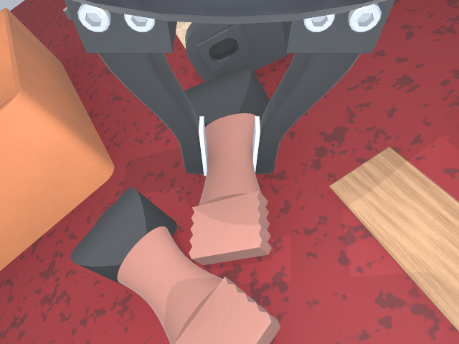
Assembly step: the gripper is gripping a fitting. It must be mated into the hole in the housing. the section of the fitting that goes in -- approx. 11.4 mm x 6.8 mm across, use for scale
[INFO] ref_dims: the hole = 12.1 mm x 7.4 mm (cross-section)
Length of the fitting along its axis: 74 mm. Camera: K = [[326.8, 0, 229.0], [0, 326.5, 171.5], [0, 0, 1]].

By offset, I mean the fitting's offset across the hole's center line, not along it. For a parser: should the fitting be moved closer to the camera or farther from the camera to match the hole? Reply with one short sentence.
It should be moved closer to the camera.

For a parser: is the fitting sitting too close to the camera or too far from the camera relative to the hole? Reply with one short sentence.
It is too far from the camera.

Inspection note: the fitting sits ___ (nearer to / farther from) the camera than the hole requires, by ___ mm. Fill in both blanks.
Farther from, 2.5 mm

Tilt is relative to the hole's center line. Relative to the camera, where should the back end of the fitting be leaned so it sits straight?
Toward the camera

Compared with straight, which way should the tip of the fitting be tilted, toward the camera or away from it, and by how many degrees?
Away from the camera, 6°

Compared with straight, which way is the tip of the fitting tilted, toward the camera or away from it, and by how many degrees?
Toward the camera, 6°

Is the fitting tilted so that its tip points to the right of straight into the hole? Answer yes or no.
yes

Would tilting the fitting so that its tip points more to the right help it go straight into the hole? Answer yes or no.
no

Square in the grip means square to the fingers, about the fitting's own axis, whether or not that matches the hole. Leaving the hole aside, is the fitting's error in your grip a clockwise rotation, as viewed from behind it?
No

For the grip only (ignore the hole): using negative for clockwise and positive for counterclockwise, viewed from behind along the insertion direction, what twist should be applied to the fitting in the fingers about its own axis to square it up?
-27°

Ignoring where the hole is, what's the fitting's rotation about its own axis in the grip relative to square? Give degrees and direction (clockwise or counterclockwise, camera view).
27° counterclockwise
